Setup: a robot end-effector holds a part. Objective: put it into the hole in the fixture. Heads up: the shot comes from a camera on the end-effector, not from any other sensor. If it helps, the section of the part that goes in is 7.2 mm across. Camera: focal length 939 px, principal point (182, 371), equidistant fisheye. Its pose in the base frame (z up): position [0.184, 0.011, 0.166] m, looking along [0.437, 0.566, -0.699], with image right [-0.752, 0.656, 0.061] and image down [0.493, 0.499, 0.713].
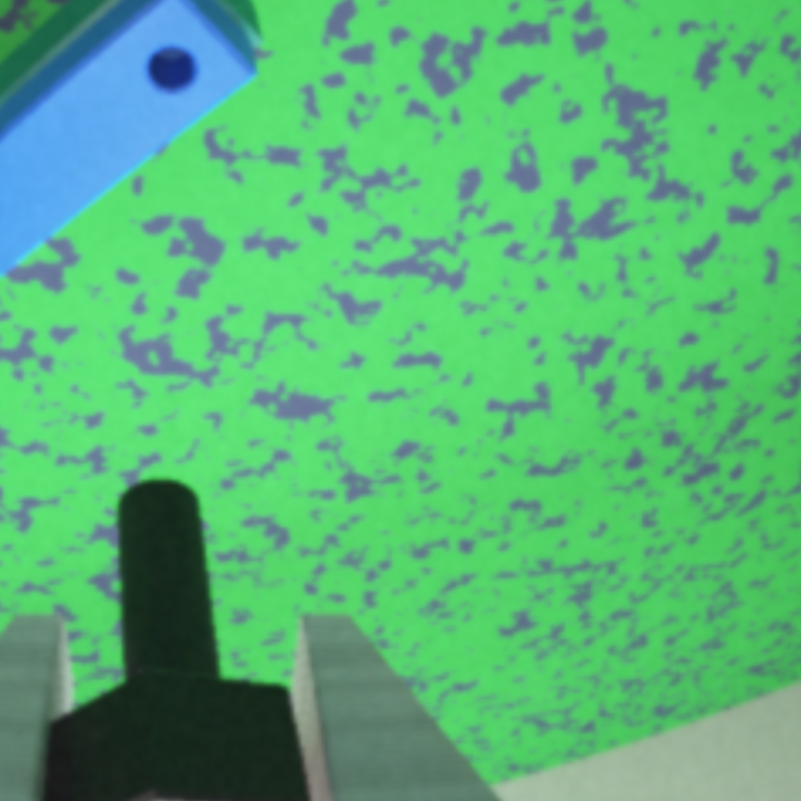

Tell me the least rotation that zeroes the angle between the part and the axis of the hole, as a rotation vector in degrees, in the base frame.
[-1, 6, 1]
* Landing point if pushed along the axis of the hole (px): (165, 84)
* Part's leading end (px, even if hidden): (158, 501)
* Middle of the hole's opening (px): (171, 69)
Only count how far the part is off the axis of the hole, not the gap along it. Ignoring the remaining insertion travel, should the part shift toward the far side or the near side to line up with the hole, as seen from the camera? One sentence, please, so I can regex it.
It should shift toward the near side.
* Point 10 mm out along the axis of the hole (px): (171, 96)
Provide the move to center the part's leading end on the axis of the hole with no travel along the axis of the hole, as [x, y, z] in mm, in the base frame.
[-2.5, -1.3, -0.1]
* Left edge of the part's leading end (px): (126, 502)
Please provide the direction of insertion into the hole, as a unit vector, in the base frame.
[0.00, 0.08, -1.00]
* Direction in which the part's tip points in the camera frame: [-0.07, -0.60, 0.80]
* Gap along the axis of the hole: 84.6 mm
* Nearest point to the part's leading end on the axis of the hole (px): (169, 480)
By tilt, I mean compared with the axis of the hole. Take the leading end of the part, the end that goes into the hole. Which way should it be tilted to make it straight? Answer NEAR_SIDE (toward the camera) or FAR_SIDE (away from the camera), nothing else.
NEAR_SIDE
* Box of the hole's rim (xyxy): [147, 47, 195, 90]
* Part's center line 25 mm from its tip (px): (178, 751)
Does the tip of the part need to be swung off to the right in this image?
Yes.
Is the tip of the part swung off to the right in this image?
No.
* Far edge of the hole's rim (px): (171, 90)
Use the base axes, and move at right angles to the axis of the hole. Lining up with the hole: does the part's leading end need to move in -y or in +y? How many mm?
-y, 1.3 mm
